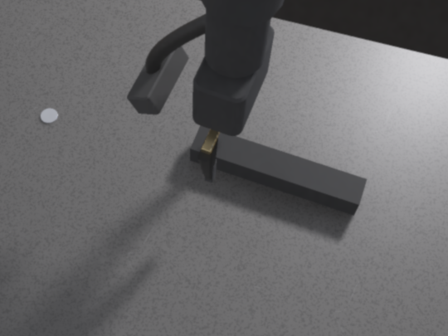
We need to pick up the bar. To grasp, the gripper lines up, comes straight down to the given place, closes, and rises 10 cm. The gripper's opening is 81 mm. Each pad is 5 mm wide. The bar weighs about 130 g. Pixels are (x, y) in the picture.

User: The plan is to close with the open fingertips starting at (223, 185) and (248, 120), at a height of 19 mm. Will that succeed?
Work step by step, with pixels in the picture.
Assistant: Way in: clear.
The fingers overlap it by 8 mm from their tips.
Width at the pads: 30 mm
Once gripped, the pads press on it head-on.
Weight: about 130 g
Center of mass: (276, 169), 45 mm horizontally from the middle of where it's gripped
The pads can hold that.
Answer: Yes.
